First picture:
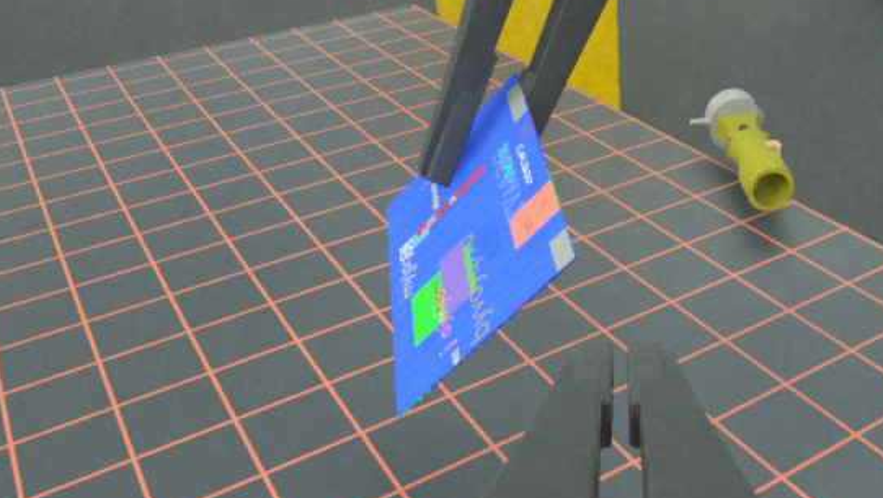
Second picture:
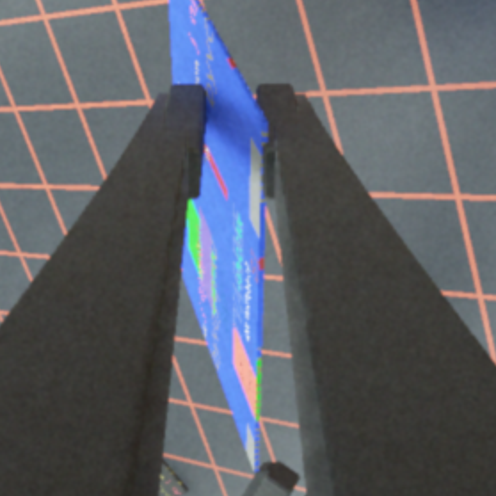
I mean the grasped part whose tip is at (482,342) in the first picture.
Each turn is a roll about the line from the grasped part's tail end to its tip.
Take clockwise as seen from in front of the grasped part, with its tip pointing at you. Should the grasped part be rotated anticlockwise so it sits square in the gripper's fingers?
yes
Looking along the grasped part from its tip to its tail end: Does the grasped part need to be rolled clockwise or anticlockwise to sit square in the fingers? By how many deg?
anticlockwise, 17°
